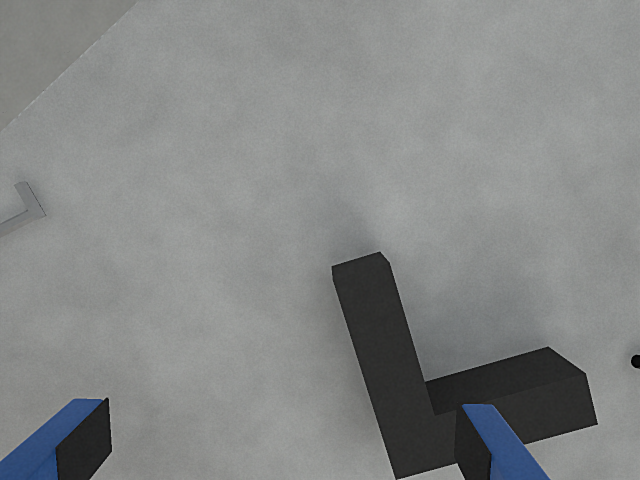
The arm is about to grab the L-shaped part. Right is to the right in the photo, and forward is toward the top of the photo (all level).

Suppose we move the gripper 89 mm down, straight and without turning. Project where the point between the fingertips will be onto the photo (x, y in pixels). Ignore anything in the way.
[301, 316]

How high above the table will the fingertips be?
7 mm

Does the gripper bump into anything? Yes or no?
Yes

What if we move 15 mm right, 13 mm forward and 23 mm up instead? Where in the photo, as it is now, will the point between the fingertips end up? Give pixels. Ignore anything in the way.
[343, 433]

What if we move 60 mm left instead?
[52, 426]

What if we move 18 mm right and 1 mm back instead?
[352, 431]
